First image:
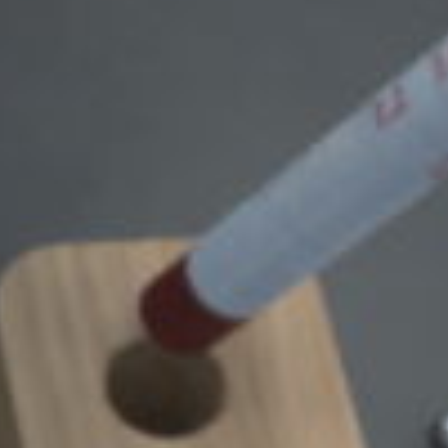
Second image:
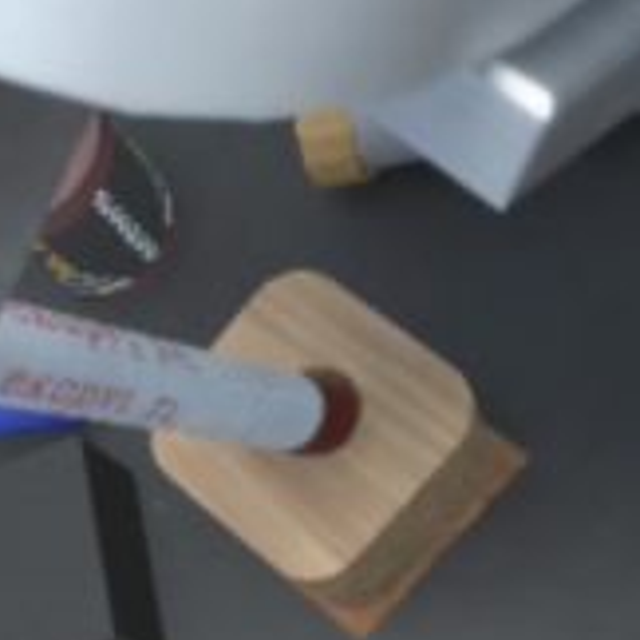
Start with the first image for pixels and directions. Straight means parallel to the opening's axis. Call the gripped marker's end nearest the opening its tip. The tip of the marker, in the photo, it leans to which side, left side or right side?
left
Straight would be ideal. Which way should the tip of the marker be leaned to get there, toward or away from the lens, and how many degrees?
Away from the lens, 3°
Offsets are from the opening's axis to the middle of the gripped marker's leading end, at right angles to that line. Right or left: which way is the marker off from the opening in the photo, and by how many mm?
Left, 2.4 mm
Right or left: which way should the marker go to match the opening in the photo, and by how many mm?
Right, 2.4 mm
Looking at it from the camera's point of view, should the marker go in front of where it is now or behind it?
front
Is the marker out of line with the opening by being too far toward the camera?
No
